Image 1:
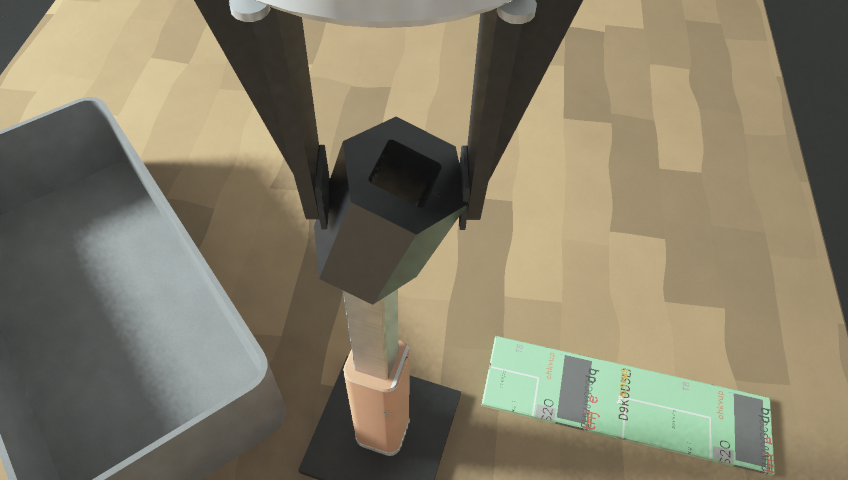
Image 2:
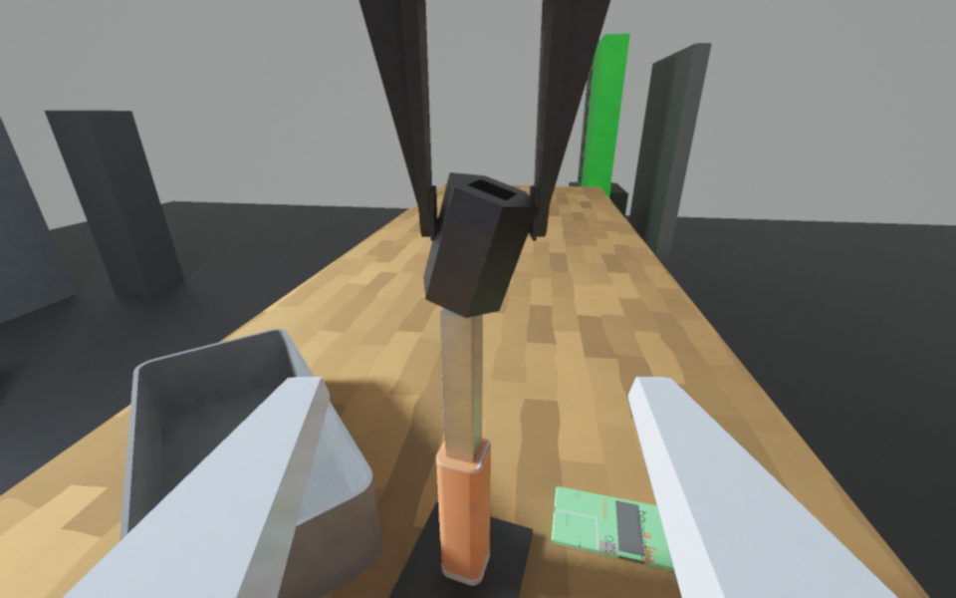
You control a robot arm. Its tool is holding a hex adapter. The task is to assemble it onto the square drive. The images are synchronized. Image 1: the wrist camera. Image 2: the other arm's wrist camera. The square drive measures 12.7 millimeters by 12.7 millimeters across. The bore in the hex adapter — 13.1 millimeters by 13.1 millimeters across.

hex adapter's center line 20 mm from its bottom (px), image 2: (476, 243)
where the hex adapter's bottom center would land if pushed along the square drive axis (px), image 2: (460, 312)
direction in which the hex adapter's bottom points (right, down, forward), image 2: [-0.28, 0.83, 0.48]
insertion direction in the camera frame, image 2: [0.00, 0.91, 0.41]
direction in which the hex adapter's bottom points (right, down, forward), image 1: [-0.29, 0.46, 0.84]
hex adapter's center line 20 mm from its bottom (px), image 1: (384, 214)
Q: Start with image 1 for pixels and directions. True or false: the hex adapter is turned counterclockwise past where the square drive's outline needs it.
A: False
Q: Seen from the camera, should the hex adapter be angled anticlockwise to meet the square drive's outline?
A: Yes
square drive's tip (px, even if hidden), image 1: (368, 255)
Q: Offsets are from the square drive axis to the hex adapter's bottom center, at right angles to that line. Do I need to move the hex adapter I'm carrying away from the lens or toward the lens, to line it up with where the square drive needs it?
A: I need to move it away from the lens.
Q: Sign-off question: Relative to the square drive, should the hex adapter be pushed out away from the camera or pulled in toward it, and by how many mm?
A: Out away from the camera, 4 mm
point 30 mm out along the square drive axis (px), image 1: (362, 185)
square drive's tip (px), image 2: (461, 308)
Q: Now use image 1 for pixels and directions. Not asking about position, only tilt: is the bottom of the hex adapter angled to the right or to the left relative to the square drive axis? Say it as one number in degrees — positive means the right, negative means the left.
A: -15.4
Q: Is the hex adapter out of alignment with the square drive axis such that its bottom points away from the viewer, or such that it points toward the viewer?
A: away
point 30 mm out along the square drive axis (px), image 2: (460, 226)
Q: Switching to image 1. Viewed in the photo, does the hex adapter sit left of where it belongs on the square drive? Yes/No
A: Yes
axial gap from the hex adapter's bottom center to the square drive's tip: 7 mm
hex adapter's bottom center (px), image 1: (365, 252)
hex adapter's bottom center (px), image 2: (460, 294)
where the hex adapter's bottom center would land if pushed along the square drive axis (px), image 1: (366, 266)
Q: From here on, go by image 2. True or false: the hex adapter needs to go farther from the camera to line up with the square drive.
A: True
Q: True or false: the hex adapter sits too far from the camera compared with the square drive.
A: False
